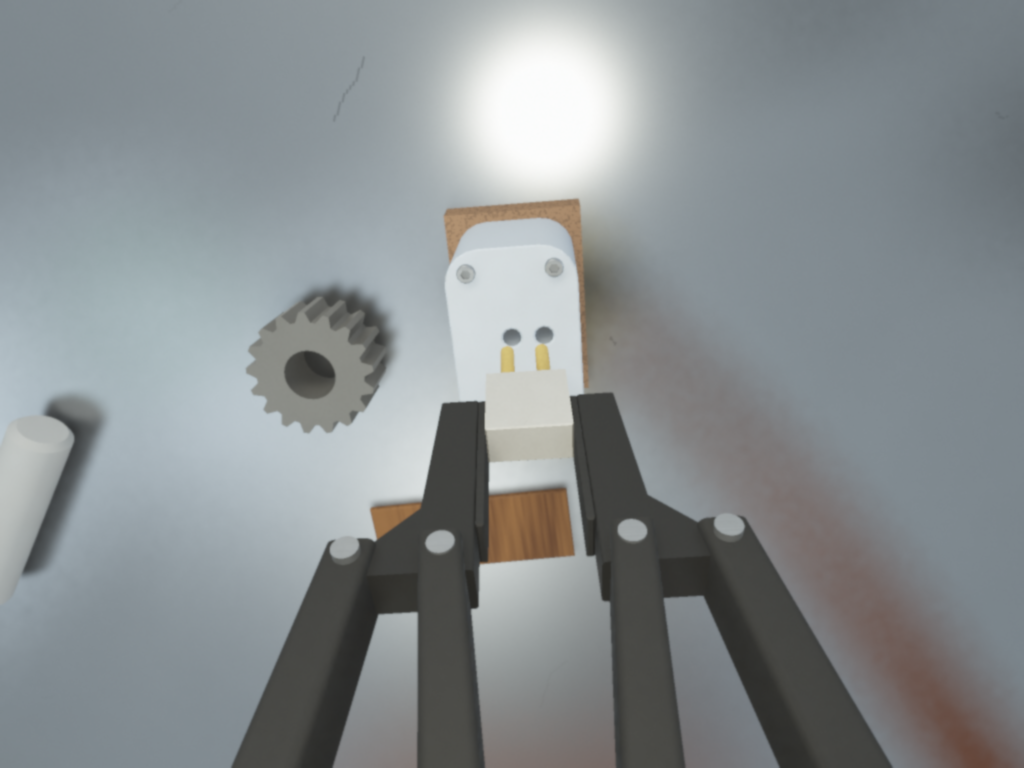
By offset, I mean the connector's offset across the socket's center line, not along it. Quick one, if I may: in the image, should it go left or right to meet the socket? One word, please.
right
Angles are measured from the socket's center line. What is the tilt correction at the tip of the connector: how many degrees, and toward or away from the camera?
10.8° away from the camera
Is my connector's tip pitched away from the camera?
No.
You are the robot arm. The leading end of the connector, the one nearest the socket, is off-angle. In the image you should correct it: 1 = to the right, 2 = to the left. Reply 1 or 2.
1
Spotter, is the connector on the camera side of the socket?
Yes
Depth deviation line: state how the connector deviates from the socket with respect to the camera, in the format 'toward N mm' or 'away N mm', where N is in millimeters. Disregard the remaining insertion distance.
toward 0.7 mm
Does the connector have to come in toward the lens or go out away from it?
out
